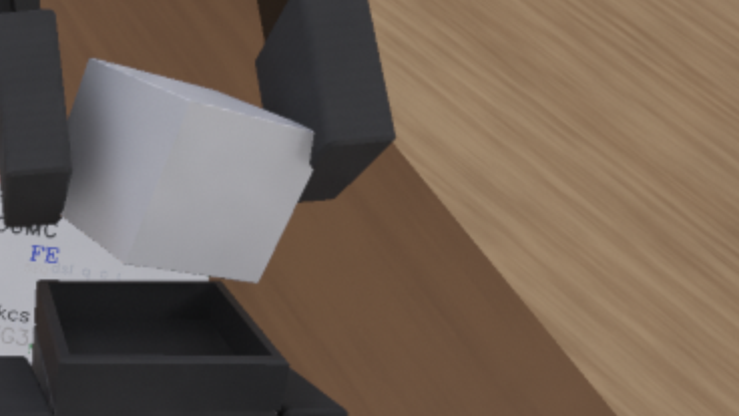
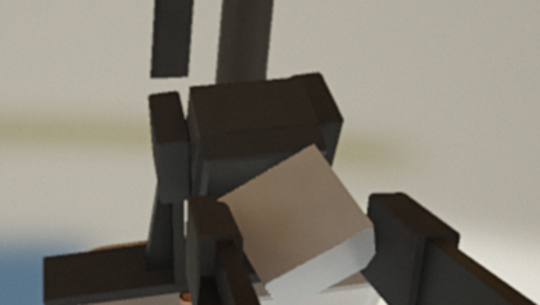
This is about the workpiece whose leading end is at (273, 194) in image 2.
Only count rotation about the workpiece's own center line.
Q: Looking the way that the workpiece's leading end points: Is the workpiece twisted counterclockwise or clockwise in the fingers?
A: counterclockwise
